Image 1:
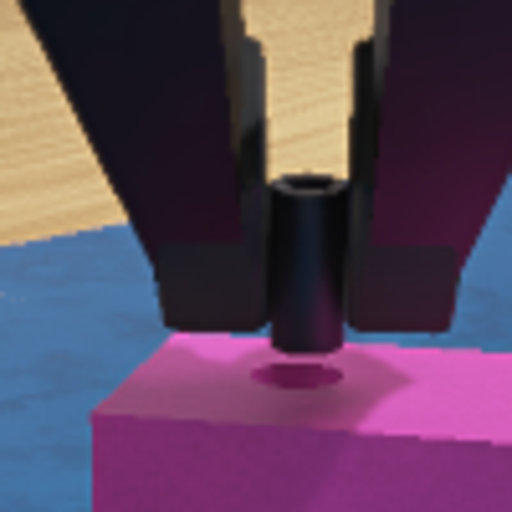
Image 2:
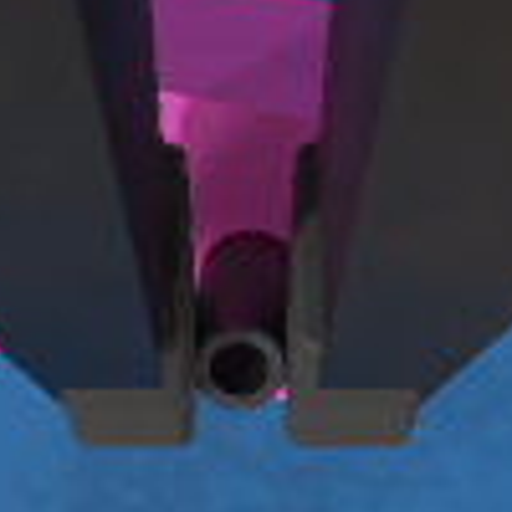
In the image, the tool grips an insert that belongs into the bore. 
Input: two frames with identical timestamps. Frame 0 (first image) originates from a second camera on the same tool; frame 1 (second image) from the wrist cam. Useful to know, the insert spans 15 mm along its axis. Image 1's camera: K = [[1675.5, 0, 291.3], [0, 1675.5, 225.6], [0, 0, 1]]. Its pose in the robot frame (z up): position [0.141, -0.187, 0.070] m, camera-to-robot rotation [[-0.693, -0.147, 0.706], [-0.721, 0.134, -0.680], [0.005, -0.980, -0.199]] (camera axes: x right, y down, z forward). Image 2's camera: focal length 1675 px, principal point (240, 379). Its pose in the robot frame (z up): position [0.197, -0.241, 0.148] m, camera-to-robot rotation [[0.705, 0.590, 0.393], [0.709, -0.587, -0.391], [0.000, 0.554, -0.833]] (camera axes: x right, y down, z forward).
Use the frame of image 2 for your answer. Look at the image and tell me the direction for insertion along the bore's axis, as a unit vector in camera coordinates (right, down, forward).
[0.00, -0.55, 0.83]
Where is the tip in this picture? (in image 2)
(241, 286)
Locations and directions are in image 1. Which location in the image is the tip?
(306, 341)
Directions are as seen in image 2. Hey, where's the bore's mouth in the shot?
(251, 275)
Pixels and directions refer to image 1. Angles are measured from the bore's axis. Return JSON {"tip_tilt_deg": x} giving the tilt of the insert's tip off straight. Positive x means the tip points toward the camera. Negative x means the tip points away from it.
{"tip_tilt_deg": -6}
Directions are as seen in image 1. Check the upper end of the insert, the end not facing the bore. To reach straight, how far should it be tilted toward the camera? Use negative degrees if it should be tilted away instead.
-6°
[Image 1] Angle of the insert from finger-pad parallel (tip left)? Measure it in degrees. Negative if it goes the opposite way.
1
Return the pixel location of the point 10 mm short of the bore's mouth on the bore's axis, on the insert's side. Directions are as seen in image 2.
(251, 339)
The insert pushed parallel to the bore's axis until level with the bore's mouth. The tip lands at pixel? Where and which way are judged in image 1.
(305, 378)
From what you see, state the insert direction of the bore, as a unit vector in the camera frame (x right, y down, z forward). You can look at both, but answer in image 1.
[-0.01, 0.98, 0.20]
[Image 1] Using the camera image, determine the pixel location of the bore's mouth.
(297, 375)
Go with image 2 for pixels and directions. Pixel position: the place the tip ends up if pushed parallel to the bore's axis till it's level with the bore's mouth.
(241, 265)
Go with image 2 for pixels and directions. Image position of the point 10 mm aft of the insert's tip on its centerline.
(240, 339)
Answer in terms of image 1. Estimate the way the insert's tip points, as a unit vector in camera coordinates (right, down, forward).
[-0.02, 0.95, 0.31]
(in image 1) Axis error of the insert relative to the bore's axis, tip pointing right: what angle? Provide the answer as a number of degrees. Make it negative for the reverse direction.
-1
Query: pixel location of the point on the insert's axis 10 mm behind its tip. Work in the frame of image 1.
(308, 237)
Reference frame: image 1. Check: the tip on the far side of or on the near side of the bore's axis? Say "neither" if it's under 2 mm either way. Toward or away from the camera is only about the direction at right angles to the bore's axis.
neither
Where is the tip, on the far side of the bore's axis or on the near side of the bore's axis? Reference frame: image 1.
Near side
